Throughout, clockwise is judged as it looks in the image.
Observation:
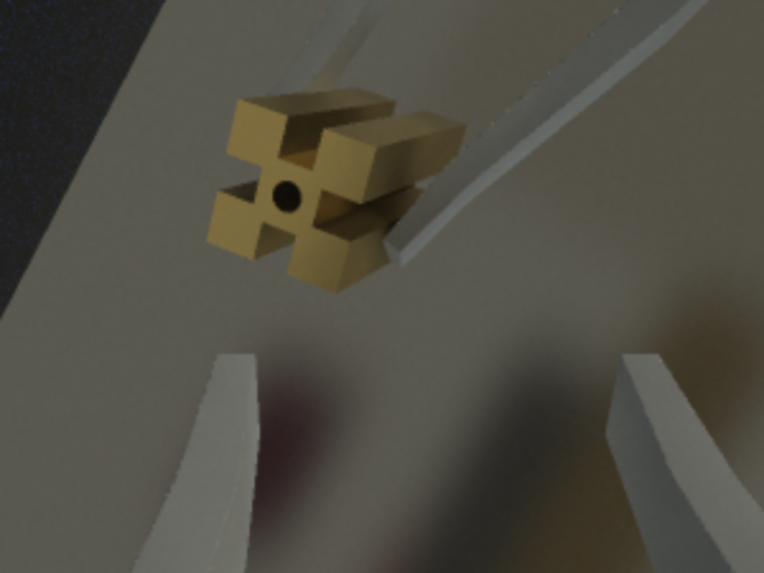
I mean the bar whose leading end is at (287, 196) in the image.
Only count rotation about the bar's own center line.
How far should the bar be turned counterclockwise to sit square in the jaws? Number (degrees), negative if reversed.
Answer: -17
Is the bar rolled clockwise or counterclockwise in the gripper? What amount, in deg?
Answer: 17 degrees counterclockwise
